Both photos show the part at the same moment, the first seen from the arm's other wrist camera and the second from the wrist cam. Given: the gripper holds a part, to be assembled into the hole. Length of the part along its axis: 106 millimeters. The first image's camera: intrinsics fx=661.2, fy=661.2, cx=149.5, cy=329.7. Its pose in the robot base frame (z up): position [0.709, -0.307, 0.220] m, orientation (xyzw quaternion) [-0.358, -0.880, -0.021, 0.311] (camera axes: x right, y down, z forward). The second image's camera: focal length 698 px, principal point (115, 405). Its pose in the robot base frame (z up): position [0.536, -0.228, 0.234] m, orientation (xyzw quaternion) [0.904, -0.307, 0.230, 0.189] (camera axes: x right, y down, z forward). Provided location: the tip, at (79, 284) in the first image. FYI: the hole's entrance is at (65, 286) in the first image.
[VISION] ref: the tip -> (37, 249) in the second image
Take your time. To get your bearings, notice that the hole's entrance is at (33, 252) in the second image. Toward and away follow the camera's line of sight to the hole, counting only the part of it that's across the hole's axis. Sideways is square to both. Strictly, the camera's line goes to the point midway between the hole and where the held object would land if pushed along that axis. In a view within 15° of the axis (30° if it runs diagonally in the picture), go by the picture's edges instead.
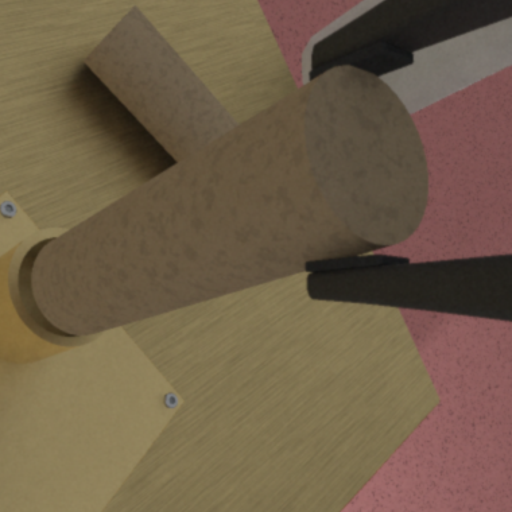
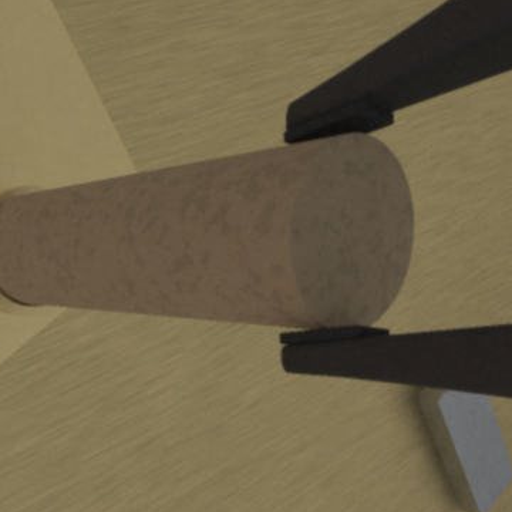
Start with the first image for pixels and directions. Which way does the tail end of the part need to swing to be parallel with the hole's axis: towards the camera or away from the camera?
away
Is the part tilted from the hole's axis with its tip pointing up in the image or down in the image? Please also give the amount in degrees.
up, 1°
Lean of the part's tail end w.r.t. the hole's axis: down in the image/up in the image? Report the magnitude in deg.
down, 1°
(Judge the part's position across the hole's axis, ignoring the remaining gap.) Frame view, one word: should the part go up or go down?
up
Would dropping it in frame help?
No
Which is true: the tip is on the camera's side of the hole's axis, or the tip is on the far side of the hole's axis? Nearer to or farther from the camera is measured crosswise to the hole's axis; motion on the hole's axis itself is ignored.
far side
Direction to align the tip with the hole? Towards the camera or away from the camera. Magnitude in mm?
towards, 1 mm
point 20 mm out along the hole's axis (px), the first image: (99, 269)
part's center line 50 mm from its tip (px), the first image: (176, 241)
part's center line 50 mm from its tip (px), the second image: (144, 245)
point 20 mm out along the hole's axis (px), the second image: (67, 254)
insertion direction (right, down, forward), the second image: [-0.53, -0.20, 0.82]
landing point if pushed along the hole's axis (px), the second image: (28, 249)
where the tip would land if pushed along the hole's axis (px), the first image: (71, 289)
